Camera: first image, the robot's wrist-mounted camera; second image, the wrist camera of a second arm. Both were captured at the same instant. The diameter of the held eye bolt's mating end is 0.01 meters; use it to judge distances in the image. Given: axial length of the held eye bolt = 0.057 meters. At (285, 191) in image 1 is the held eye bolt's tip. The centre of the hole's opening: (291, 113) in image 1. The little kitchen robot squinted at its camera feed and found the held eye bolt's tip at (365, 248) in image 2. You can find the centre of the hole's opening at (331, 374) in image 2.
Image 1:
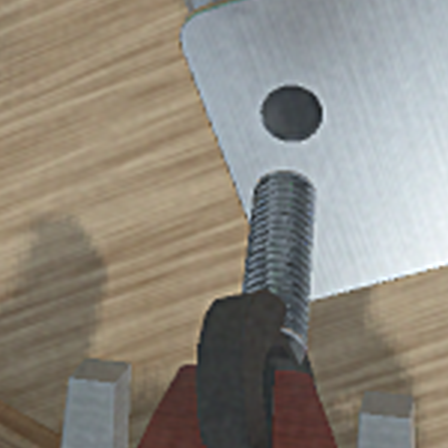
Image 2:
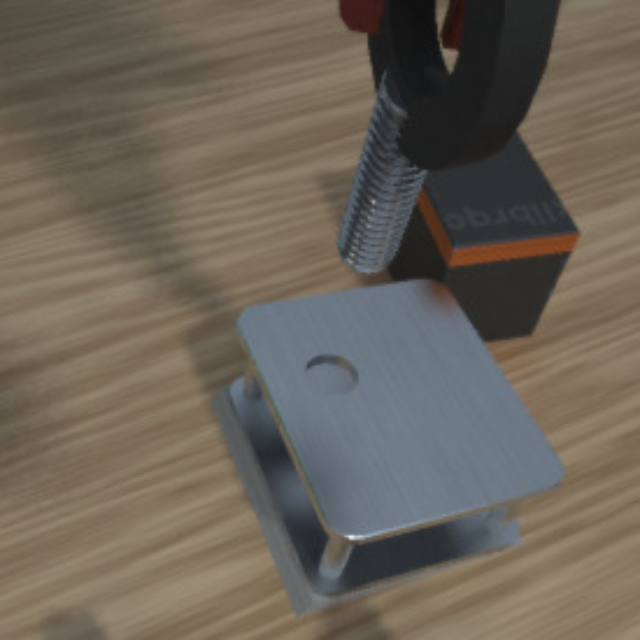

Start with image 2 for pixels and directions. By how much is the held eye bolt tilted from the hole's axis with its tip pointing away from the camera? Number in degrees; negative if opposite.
+16
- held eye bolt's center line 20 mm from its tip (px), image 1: (276, 290)
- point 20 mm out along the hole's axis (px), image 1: (287, 164)
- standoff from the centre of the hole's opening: 29 mm
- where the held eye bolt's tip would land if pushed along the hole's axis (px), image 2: (331, 374)
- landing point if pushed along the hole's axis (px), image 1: (291, 113)
